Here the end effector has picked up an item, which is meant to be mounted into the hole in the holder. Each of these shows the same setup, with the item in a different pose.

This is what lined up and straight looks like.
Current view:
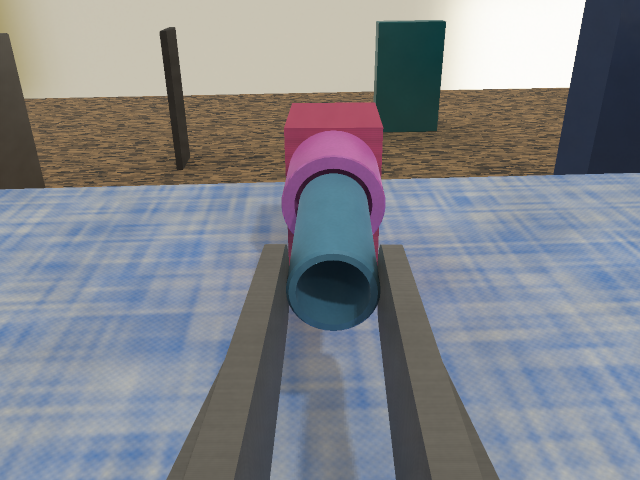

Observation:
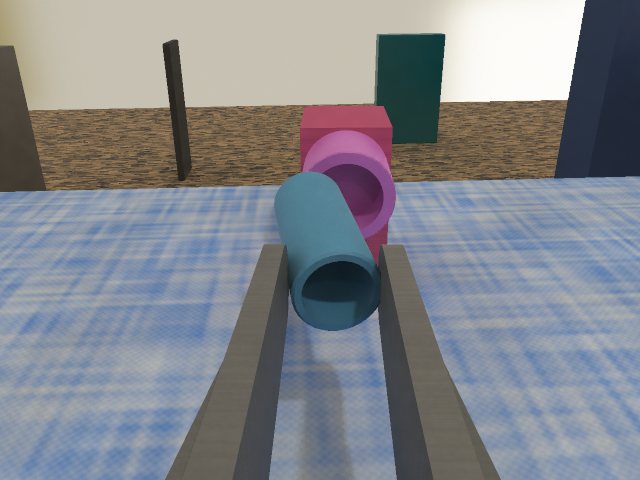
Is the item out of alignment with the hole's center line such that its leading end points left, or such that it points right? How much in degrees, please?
Left, 10°

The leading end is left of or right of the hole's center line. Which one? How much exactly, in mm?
Left, 11.3 mm

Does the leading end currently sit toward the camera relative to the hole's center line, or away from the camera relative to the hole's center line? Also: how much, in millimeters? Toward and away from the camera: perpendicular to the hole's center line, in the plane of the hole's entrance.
Toward, 2.7 mm

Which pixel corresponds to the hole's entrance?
(347,198)

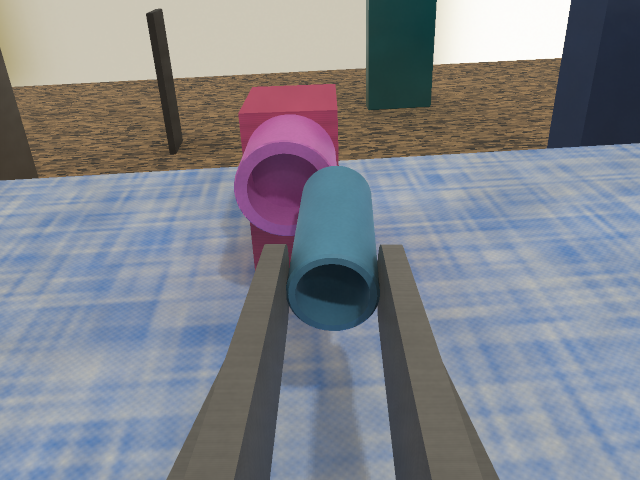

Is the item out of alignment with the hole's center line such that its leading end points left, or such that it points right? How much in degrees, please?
Right, 2°

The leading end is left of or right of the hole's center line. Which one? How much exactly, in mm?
Right, 14.5 mm

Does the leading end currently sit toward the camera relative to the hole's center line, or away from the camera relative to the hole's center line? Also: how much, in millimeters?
Away, 0.4 mm

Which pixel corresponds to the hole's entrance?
(285,190)

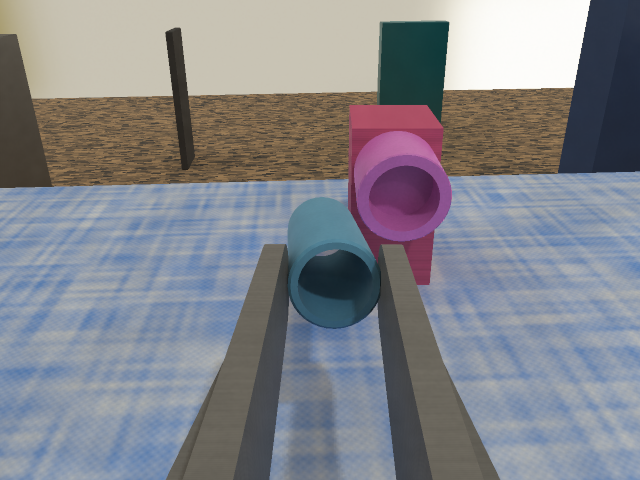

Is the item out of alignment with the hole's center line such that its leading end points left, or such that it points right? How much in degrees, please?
Left, 6°

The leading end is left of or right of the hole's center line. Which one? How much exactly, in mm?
Left, 25.6 mm

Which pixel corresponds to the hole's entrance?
(404,199)

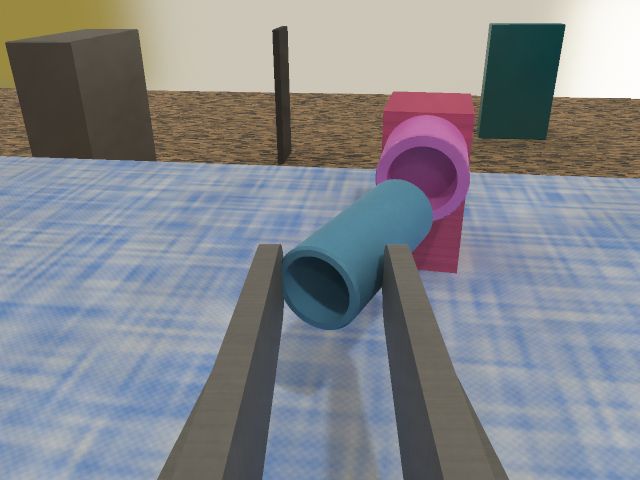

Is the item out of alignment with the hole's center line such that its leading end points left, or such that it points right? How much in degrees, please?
Right, 17°

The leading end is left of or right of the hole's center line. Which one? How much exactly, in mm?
Left, 5.0 mm

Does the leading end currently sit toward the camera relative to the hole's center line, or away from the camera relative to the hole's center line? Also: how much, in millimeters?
Away, 0.9 mm

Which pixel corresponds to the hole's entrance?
(421,180)

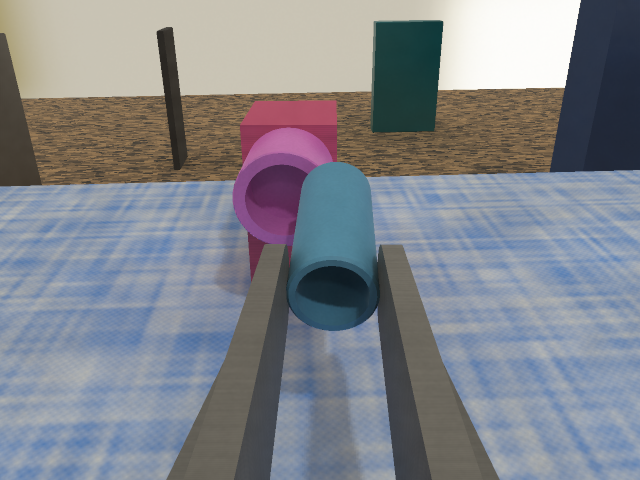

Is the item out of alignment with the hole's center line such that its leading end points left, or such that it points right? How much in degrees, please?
0°

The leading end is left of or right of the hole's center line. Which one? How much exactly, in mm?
Right, 14.8 mm

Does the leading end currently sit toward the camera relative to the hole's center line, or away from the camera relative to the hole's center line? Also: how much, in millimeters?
Toward, 5.4 mm

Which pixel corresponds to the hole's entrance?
(283,201)
